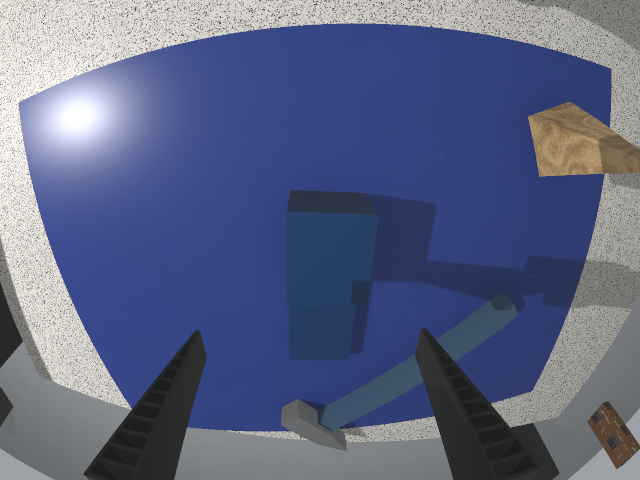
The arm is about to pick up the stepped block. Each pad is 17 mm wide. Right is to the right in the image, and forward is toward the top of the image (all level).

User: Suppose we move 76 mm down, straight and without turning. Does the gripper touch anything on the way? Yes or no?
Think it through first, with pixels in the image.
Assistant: Path of the gripper's tip: [310, 347] to [309, 268]
Height above the table: 119 mm to 43 mm
Nothing is in the way.
Answer: No

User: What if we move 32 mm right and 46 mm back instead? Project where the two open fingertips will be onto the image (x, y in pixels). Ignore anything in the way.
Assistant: [276, 404] and [452, 393]

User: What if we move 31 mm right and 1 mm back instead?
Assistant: [267, 348] and [473, 338]
